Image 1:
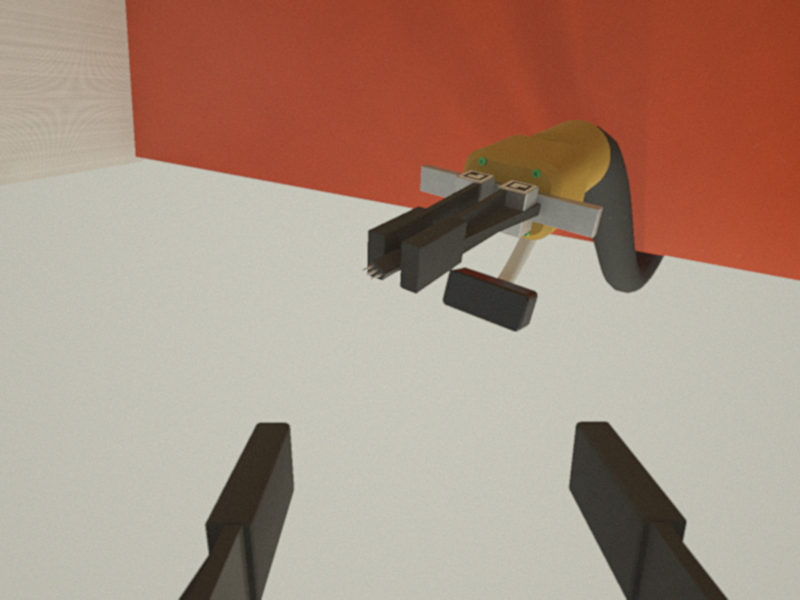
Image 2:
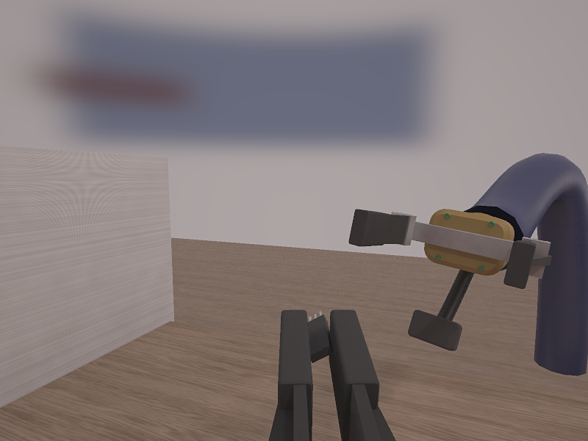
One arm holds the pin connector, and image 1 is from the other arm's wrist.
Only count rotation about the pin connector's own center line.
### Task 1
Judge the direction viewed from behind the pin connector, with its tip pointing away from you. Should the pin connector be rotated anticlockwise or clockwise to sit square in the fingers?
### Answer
Clockwise
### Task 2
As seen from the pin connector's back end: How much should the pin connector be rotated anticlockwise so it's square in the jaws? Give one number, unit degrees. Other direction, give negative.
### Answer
-28
